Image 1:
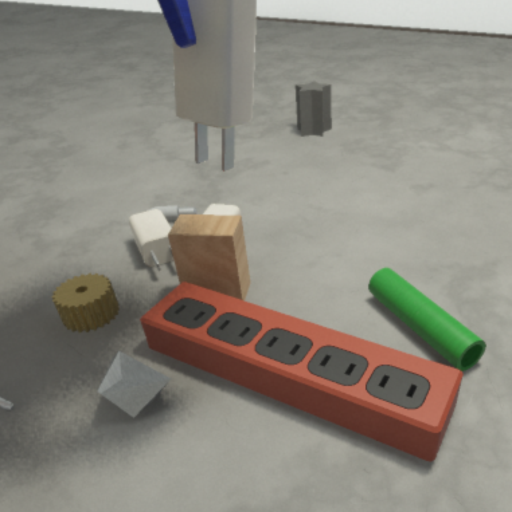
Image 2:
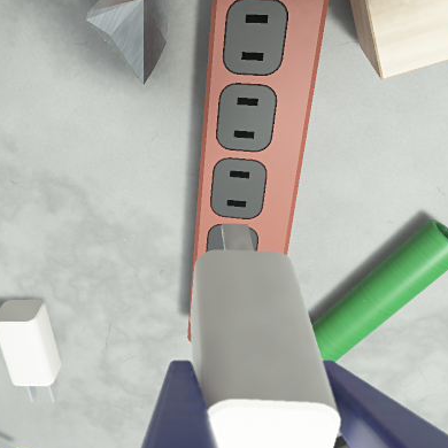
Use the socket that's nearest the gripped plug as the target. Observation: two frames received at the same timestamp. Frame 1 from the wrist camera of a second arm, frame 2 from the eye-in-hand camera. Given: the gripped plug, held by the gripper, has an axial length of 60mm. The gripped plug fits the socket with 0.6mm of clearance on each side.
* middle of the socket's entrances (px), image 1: (234, 328)
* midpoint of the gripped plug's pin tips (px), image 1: (214, 165)
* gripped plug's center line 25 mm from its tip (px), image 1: (214, 99)
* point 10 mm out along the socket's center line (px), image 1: (231, 313)
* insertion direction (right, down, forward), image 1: [0.05, 0.78, 0.62]
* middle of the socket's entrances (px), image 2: (245, 118)
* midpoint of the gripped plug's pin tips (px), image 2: (231, 246)
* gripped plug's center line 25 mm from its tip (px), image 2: (242, 313)
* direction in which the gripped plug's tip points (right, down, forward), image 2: [0.07, -0.55, 0.83]
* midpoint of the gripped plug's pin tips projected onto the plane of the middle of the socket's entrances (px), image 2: (243, 130)
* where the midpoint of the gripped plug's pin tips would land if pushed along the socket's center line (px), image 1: (241, 331)
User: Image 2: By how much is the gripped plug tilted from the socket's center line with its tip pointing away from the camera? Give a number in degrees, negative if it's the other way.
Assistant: -5
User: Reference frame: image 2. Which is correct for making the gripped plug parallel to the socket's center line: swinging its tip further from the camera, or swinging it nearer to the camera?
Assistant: further
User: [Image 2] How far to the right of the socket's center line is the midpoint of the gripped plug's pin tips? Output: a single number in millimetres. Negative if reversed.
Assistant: -0.2
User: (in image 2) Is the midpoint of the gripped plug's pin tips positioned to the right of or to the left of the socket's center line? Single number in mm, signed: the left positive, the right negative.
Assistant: 0.2
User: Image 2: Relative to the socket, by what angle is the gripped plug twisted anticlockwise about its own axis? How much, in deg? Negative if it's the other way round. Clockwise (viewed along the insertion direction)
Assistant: 0
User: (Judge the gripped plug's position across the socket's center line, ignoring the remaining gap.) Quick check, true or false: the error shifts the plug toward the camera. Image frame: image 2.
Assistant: False
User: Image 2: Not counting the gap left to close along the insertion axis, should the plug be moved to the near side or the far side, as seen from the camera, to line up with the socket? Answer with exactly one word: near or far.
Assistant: near
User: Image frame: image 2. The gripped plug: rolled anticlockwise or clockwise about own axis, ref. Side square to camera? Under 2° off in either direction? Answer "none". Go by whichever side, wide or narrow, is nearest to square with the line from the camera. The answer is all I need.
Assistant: clockwise
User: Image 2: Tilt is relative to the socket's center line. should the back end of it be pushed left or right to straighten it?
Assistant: left
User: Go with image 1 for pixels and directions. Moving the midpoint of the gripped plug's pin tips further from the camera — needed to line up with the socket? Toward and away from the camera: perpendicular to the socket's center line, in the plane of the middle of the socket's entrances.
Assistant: yes
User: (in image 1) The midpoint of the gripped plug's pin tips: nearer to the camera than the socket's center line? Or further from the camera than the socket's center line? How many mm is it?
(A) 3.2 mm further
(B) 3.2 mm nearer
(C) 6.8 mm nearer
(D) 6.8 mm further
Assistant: B
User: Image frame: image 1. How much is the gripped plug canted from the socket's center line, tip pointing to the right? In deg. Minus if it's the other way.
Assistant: -9
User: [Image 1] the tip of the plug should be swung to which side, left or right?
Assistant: right
